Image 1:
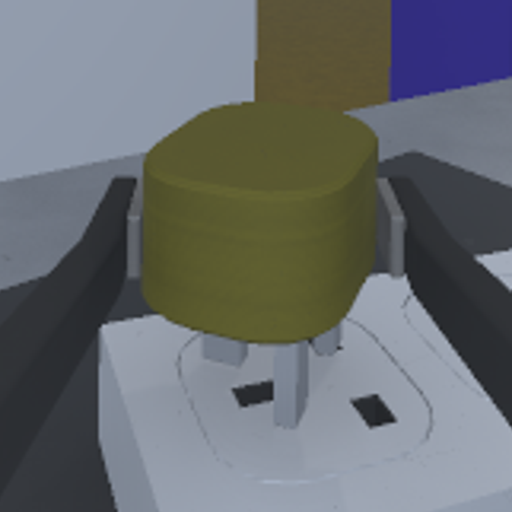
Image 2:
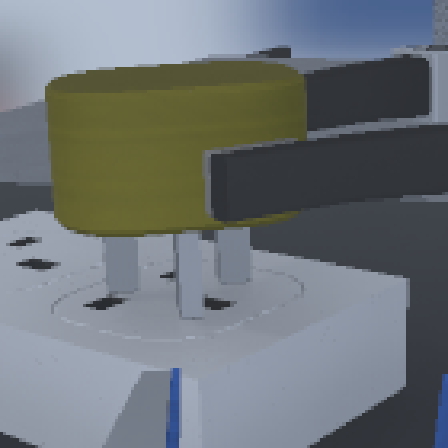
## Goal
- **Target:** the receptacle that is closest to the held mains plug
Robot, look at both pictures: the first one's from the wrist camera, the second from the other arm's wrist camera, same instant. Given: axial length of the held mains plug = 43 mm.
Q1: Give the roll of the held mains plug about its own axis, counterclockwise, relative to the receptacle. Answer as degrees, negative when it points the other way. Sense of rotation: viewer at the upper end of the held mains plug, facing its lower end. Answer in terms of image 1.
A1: -41
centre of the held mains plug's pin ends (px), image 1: (261, 367)
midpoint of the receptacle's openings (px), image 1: (299, 384)
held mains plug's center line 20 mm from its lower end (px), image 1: (263, 261)
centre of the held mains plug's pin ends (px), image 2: (185, 300)
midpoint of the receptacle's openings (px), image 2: (179, 296)
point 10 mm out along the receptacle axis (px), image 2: (176, 246)
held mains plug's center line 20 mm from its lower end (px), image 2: (179, 197)
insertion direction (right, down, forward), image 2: [0.05, 0.93, 0.37]
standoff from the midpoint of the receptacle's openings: 1.4 mm
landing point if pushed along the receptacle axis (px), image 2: (185, 307)
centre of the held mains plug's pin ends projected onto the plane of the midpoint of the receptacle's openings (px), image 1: (261, 375)
